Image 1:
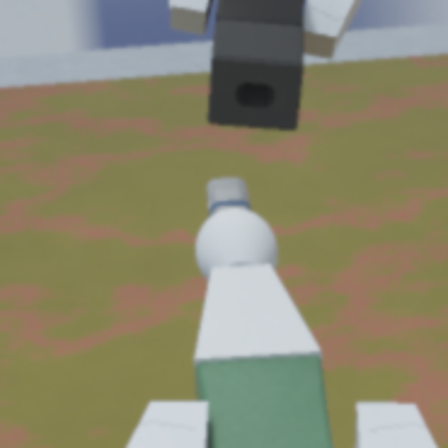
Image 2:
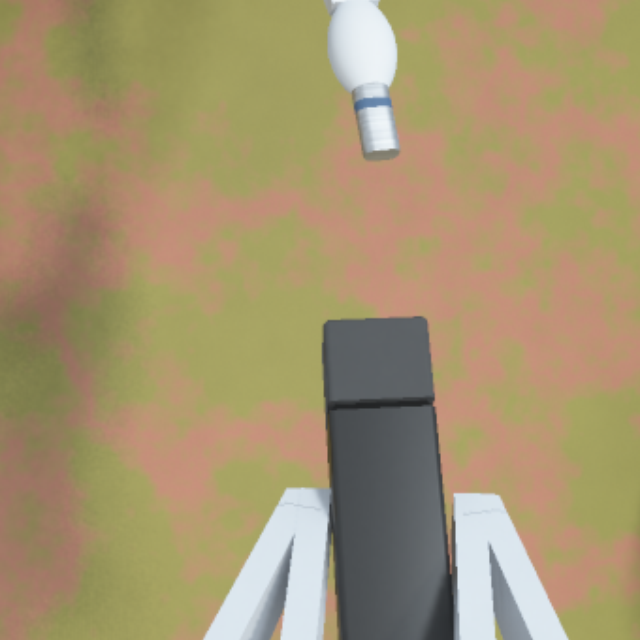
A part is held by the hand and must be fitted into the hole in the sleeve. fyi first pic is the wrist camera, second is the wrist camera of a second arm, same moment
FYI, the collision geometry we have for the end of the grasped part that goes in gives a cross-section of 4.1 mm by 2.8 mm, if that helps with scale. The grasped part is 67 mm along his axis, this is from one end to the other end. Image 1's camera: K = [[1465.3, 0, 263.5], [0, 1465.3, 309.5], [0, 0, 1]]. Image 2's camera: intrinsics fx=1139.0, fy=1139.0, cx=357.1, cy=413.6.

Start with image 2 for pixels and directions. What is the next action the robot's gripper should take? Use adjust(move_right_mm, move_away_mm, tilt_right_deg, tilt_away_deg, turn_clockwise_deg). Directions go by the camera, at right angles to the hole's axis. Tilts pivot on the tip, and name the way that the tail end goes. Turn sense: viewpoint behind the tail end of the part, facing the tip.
adjust(-2.5, 0.7, 6, 8, 5)

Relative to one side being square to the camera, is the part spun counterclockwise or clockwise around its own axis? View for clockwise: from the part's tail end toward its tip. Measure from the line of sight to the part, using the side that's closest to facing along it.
Counterclockwise

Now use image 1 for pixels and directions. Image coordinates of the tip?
(226, 189)

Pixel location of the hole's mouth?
(254, 95)

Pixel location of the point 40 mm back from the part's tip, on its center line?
(264, 415)

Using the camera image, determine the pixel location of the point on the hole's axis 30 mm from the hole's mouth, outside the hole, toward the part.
(246, 249)

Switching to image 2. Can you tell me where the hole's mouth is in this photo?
(373, 335)

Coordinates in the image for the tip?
(382, 155)

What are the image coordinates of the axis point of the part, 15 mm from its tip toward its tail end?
(359, 33)

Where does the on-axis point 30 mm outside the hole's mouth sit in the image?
(355, 94)

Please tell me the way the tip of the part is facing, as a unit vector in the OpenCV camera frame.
[0.17, 0.96, -0.22]

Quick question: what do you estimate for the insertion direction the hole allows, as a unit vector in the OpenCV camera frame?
[0.06, 0.94, -0.35]

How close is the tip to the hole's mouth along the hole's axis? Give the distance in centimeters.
2.12 cm

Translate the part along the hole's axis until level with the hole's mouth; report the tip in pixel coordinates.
(396, 330)

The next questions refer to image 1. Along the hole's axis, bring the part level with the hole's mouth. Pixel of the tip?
(234, 86)

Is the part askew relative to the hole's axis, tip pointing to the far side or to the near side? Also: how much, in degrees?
Far side, 7°

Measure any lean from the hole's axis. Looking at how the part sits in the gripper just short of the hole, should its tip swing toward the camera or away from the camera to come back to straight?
Its tip should swing 7° toward the camera.
